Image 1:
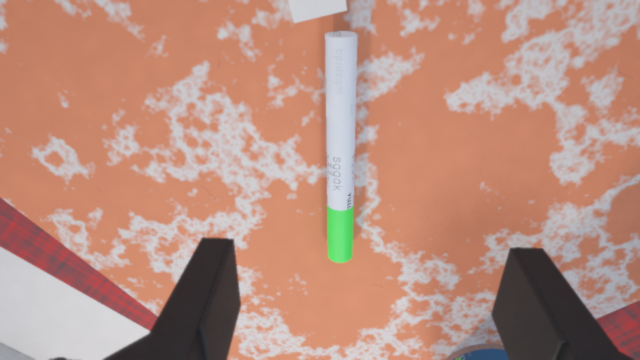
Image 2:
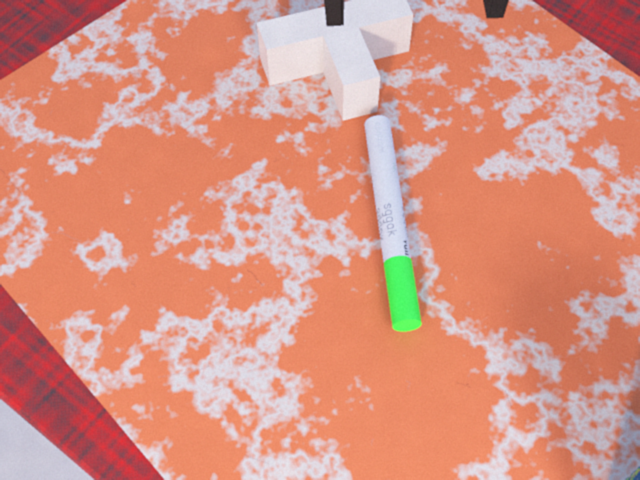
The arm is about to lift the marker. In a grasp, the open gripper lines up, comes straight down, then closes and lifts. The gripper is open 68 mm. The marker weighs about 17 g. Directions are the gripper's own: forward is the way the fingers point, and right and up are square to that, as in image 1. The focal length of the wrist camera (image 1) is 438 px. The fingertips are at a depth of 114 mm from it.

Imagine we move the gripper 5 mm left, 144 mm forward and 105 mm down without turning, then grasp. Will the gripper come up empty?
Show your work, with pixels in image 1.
Open fingertips: [286, 246] and [389, 249]
Their height above the table: 3 mm
Way in: clear.
The fingers overlap it by 13 mm from their tips.
Width at the pads: 16 mm
Once gripped, the pads press on it head-on.
Weight: about 17 g
Center of mass: [340, 160], 65 mm horizontally from the middle of where it's gripped
The pads can hold that.
Answer: No

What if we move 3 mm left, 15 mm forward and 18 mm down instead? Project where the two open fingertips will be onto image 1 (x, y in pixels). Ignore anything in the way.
[242, 285] and [461, 292]

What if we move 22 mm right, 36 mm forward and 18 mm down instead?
[324, 244] and [519, 250]

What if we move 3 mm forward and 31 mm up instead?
[229, 165] and [524, 173]

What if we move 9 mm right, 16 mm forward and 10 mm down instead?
[281, 262] and [506, 270]

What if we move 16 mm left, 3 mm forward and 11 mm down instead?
[187, 293] and [430, 301]

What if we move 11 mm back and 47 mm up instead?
[206, 124] and [572, 133]
